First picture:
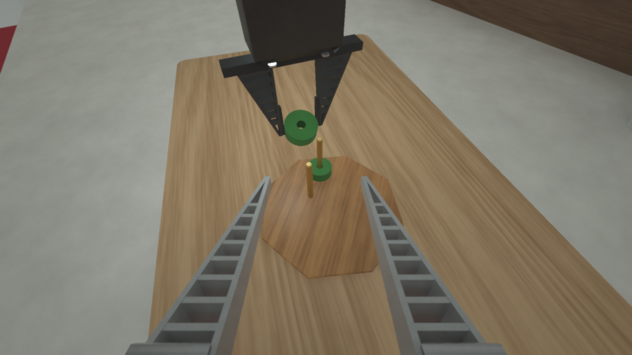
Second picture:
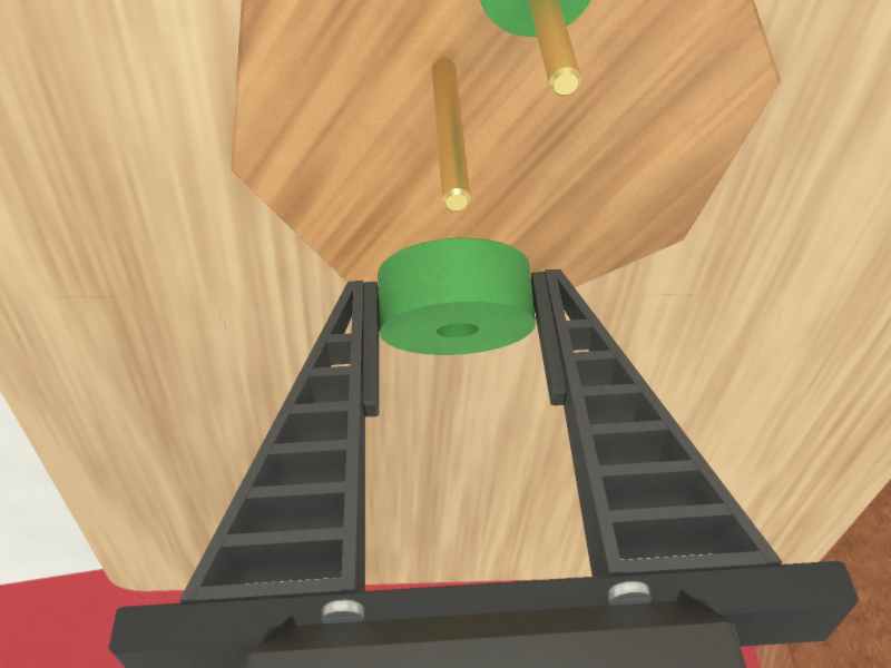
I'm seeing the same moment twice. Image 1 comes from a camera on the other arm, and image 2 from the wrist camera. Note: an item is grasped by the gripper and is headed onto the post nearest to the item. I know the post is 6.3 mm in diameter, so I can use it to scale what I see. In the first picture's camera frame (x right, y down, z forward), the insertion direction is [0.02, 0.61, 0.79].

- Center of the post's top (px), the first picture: (308, 164)
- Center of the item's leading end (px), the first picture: (300, 131)
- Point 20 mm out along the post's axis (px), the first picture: (307, 148)
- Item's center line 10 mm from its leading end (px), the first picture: (301, 125)
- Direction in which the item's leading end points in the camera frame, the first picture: [-0.11, 0.30, 0.95]
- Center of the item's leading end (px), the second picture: (453, 270)
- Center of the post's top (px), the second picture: (456, 202)
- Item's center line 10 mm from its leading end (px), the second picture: (457, 322)
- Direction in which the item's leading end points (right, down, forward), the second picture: [-0.06, -0.94, 0.33]
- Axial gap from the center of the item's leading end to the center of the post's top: 32.0 mm
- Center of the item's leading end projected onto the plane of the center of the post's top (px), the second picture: (444, 162)
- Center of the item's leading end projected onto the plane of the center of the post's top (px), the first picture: (302, 156)
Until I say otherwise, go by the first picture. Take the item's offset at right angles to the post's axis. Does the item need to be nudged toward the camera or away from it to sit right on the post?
Toward it
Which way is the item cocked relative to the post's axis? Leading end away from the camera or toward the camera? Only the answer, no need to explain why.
Away
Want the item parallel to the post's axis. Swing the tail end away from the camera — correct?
Yes
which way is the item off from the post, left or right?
left
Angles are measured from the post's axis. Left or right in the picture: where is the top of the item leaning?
Right
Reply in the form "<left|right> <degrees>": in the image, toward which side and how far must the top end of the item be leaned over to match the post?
left 6
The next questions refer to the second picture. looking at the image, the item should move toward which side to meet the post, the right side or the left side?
the right side
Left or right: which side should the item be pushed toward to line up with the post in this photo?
right
